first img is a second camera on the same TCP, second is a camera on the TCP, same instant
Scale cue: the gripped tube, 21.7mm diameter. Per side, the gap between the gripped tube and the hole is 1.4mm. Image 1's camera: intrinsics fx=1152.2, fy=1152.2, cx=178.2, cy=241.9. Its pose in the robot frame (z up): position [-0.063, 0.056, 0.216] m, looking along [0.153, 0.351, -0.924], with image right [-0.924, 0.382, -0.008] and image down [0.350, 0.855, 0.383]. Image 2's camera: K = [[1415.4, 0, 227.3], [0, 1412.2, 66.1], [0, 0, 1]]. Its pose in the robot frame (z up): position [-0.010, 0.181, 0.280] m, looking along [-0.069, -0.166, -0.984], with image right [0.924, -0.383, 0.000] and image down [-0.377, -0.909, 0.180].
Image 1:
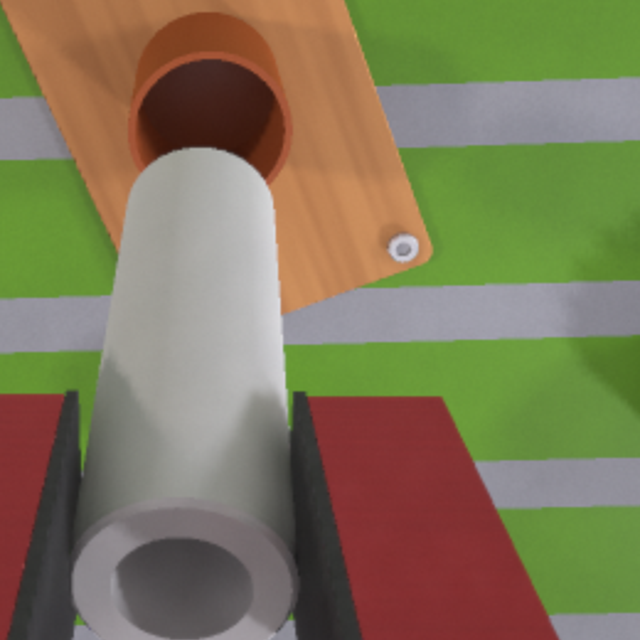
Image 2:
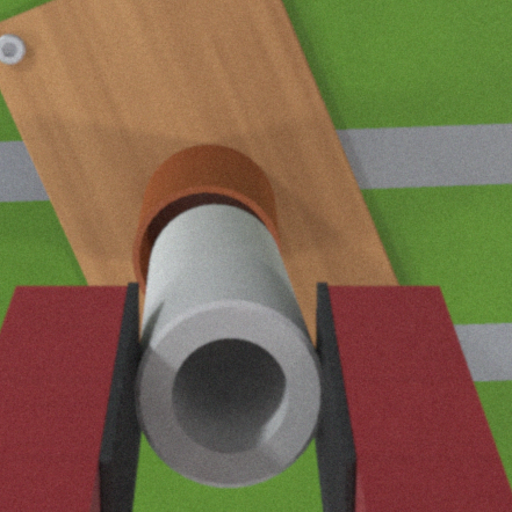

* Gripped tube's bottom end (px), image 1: [200, 214]
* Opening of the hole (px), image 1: [210, 132]
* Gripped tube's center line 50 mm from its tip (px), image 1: [189, 432]
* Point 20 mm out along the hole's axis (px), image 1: [212, 172]
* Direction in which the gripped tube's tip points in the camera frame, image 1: [0.04, -0.50, 0.87]
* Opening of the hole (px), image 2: [206, 257]
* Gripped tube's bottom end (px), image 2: [215, 269]
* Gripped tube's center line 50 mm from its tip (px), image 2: [224, 345]
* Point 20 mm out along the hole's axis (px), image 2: [205, 295]
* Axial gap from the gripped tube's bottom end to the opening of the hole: 23 mm
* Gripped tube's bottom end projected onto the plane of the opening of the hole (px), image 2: [216, 229]
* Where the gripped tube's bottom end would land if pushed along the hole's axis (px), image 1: [198, 164]
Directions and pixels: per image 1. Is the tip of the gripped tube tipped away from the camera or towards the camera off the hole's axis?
Towards
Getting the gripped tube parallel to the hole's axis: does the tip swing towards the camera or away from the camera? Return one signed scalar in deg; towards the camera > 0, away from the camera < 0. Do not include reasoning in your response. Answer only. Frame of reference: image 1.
-7.3
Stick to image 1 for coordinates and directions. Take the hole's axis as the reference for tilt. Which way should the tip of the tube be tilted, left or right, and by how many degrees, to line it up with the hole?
Left, 2.2 degrees
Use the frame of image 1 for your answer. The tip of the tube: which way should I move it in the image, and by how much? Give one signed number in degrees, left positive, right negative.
2.2°
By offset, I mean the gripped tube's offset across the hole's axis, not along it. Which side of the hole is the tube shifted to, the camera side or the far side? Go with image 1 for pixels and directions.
The far side, 5 mm.
